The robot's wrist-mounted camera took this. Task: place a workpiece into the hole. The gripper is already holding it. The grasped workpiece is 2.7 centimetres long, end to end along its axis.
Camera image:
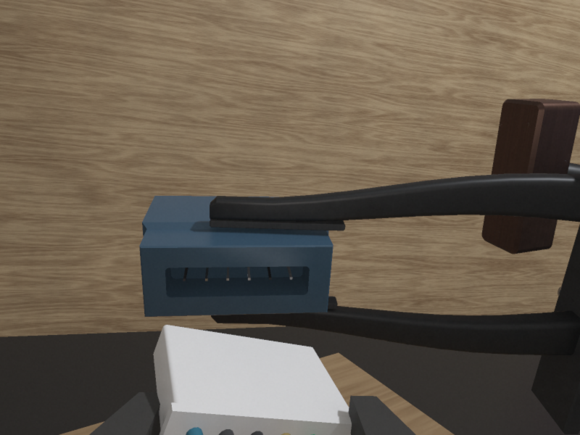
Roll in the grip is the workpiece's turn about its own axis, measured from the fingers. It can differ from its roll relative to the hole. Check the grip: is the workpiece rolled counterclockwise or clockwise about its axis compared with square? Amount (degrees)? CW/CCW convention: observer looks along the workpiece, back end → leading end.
Clockwise, 19°

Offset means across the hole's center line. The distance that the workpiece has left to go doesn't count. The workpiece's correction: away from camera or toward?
Toward the camera.

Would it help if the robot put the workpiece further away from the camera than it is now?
No

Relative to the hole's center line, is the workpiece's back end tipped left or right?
Right

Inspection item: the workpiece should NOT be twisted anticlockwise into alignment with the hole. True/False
False

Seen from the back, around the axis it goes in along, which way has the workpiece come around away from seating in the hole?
Clockwise
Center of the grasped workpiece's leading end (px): x=238, y=350
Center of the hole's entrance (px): x=238, y=281
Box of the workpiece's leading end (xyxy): [152, 323, 313, 374]
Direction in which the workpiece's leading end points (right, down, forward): [-0.32, -0.35, 0.88]
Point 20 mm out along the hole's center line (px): x=239, y=322
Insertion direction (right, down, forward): [-0.12, -0.36, 0.92]
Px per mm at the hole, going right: 3.6
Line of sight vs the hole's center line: 29°
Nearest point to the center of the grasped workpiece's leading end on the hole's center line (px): x=240, y=326
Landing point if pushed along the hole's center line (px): x=237, y=302
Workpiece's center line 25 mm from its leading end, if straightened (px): x=240, y=432
